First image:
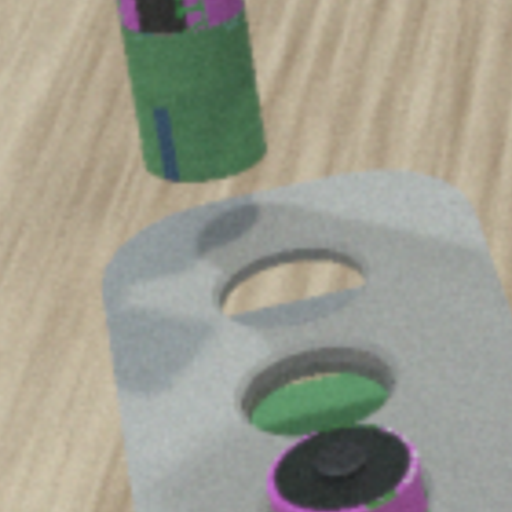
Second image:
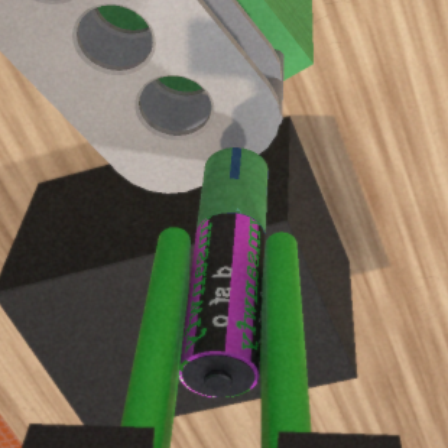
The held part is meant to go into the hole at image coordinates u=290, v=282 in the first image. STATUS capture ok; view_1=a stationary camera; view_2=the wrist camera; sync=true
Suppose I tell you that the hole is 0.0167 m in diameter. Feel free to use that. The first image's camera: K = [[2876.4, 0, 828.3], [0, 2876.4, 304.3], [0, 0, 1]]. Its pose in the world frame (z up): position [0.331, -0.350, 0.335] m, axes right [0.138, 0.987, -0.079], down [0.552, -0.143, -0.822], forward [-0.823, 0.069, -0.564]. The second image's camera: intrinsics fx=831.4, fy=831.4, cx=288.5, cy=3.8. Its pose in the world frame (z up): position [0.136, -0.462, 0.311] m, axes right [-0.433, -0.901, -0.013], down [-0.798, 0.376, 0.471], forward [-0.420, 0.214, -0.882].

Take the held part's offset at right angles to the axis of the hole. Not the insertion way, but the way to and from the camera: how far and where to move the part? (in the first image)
16.6 mm closer to the camera
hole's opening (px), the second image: (174, 108)

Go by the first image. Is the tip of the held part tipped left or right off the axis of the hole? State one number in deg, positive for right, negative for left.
-4
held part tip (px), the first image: (206, 158)
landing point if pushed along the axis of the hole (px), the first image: (221, 222)
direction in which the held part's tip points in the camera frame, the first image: [0.05, 0.88, 0.47]
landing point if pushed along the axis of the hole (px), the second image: (239, 144)
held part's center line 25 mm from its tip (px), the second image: (228, 260)
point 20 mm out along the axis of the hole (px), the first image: (257, 134)
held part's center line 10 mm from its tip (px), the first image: (193, 81)

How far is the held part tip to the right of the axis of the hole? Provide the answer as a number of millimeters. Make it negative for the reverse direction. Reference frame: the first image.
-6.3

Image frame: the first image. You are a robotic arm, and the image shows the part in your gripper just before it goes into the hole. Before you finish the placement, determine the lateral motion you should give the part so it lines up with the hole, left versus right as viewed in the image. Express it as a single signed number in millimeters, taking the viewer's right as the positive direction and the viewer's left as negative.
+6.3 mm
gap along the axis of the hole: 8.9 mm

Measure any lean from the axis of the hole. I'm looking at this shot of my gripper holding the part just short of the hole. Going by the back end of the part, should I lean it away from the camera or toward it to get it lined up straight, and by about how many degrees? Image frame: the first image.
Toward the camera, 6°

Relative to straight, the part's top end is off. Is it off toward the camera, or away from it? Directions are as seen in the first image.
away
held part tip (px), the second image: (236, 169)
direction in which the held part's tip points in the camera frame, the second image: [0.01, -0.57, 0.82]
